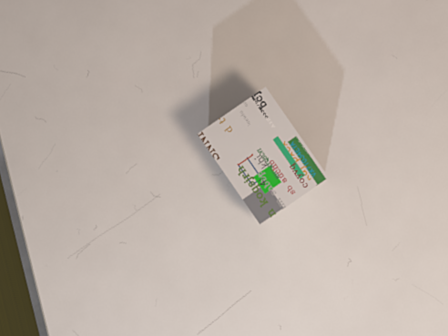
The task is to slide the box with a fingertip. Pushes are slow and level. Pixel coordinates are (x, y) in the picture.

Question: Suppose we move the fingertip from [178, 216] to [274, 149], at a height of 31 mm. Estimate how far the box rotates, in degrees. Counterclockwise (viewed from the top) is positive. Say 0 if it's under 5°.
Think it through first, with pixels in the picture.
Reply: In the picture, it goes mostly right.
The center of mass is at [264, 159].
The push's line passes through the center of mass.
Pushing right, through the center of mass, slides it with almost no turn.
Answer: 0
